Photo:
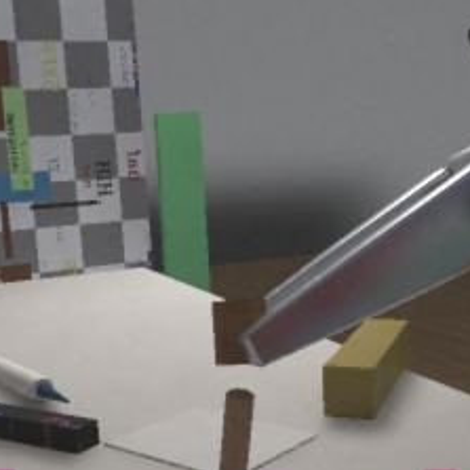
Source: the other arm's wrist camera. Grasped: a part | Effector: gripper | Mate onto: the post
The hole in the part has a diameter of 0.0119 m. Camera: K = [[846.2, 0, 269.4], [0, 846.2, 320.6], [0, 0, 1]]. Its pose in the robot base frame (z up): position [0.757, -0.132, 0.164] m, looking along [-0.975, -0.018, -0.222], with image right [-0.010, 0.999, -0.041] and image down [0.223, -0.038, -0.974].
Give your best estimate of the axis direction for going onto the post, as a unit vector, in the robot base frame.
[-0.06, -0.14, -0.99]
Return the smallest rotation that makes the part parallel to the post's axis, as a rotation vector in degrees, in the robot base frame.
[-9, 16, -2]
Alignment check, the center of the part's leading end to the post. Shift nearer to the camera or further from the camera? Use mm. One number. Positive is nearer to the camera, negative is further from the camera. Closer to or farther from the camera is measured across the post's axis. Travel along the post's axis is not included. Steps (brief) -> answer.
Leading end at (242, 363), post at (240, 392)
Gap along the axis ≈ 10.3 mm
Pushed straight on, it lands at (240, 392)
Its miss has a component of 0.2 px further from the camera
Scale that way ≈ 1.09 px/mm
Offset = 0.2 / 1.09 = 0.2 mm
So: +0.2
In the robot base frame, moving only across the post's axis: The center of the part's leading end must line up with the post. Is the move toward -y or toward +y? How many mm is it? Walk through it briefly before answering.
Move to the right ≈ 0.1 mm, along [-0.02, 0.99, -0.14]
Move further from the camera ≈ -0.1 mm, along [-1.00, -0.01, 0.06]
y: 0.1 × 0.99 + -0.1 × -0.01 = 0.1 mm
So: +y, 0.1 mm
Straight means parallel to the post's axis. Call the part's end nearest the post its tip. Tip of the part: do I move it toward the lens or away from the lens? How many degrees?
Away from the lens, 16°
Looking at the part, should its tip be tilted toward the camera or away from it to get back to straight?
away
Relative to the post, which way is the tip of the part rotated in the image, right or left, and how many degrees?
Right, 9 degrees
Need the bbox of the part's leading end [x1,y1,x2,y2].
[215, 361, 269, 365]
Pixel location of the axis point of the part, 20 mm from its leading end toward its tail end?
(238, 302)
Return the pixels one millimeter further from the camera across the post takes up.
1.1
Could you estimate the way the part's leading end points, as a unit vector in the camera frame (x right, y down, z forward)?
[0.07, 1.00, 0.00]
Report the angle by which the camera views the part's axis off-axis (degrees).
87°
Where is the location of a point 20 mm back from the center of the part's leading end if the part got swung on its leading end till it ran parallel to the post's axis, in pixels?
(248, 304)
